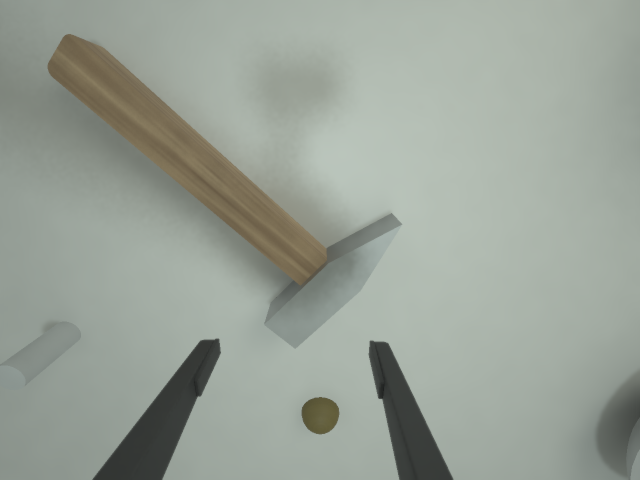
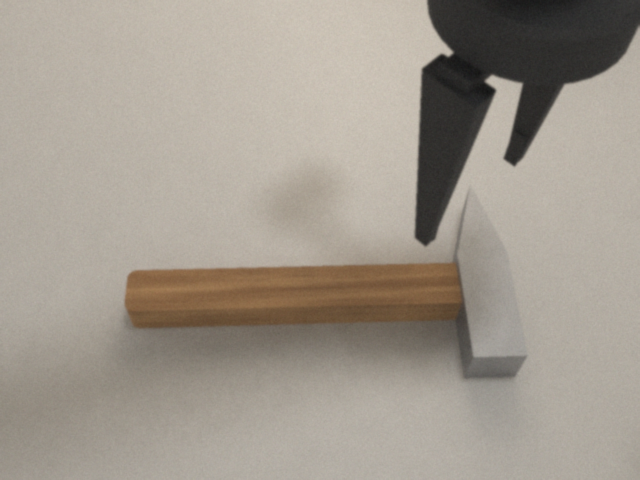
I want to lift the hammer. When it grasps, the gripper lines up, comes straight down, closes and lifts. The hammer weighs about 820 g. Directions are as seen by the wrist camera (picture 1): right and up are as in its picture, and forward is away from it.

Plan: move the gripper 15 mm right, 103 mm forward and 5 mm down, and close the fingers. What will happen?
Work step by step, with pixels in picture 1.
Open fingertips: (283, 305) and (366, 306)
Their height above the table: 17 mm
Way in: a finger hits the hammer at (280, 319).
Answer: A finger hits the hammer on the way in.
